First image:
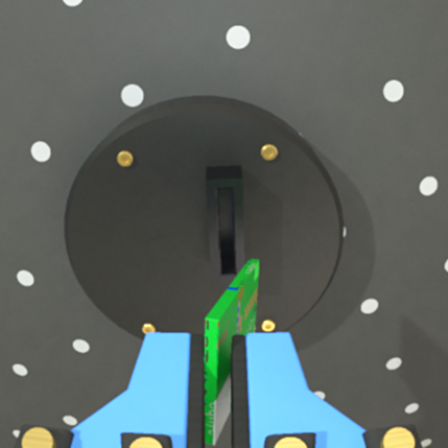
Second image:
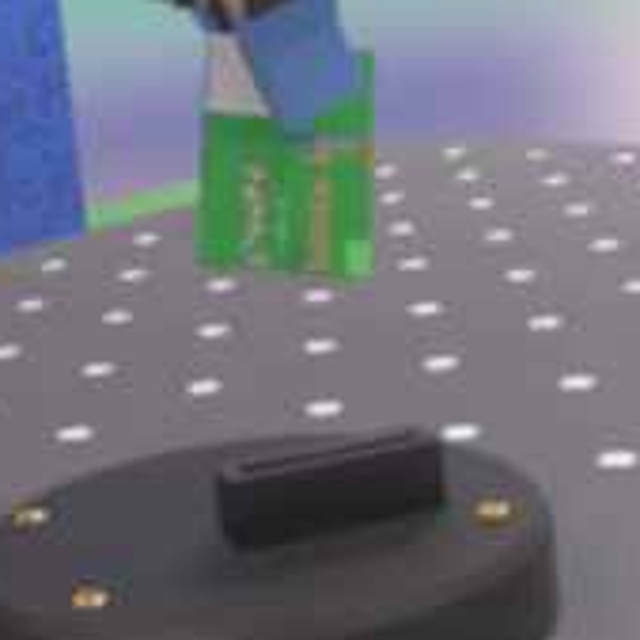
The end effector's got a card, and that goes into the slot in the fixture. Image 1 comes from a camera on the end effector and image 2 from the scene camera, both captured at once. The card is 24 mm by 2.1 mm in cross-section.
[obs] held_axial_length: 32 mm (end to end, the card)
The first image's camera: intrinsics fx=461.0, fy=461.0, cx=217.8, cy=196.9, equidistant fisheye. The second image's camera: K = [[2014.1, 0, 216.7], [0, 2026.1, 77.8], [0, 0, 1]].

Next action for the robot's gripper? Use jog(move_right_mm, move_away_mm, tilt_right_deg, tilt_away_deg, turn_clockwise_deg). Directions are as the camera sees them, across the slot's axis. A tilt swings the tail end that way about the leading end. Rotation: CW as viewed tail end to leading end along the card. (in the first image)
jog(-4.7, -5.1, 14, 15, -3)
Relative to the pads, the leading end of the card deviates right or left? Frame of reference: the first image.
Right
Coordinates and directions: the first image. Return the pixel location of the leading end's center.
(251,311)
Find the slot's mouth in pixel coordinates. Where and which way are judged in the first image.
(226,234)
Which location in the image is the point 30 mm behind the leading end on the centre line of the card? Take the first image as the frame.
(213,381)
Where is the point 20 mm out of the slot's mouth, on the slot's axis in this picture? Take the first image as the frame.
(227,274)
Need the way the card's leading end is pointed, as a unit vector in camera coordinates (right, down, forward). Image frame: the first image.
[0.27, -0.15, 0.95]
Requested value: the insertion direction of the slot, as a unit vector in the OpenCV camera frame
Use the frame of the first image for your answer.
[0.00, -0.38, 0.92]
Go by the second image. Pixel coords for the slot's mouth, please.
(326,451)
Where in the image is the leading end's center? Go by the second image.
(283,271)
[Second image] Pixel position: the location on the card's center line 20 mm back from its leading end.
(288,128)
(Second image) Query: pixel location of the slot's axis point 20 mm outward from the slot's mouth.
(311,313)
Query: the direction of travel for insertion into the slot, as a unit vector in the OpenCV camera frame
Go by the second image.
[0.11, 0.99, 0.11]
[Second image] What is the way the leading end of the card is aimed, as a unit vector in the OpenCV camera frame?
[-0.04, 0.98, -0.21]
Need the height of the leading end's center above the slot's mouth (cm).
2.77 cm
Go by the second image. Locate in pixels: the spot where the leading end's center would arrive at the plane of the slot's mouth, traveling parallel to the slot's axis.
(305,467)
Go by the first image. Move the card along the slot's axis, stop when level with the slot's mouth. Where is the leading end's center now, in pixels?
(245,249)
